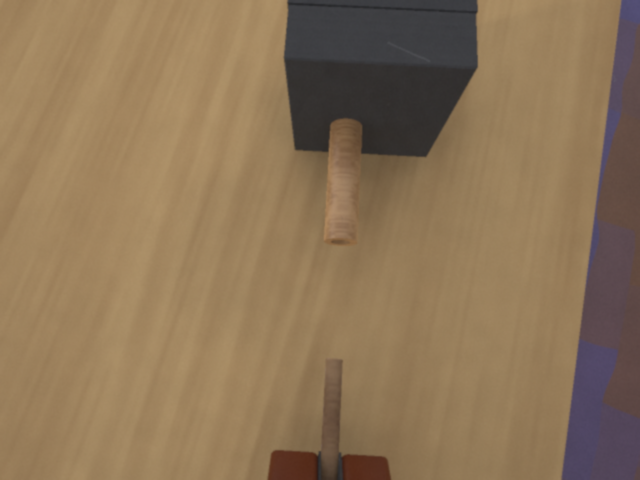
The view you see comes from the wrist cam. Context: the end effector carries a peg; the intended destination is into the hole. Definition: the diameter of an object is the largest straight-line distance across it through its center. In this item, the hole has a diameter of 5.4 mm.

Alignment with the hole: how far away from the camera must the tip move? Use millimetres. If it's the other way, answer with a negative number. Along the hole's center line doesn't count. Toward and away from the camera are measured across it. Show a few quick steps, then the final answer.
Tip at [334, 358], hole at [340, 242]
Gap along the axis ≈ 31.0 mm
Pushed straight in, it lands at [339, 243]
Its miss has a component of 1.7 px further from the camera
Scale that way ≈ 0.84 px/mm
Offset = 1.7 / 0.84 = 2.0 mm
=> -2.0
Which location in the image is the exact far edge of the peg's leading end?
[334, 358]
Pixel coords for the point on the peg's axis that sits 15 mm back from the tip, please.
[331, 419]
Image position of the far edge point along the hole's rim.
[340, 244]
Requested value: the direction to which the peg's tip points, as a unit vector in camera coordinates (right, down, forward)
[0.06, -0.97, 0.24]
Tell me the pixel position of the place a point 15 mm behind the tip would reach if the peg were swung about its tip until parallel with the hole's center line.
[331, 419]
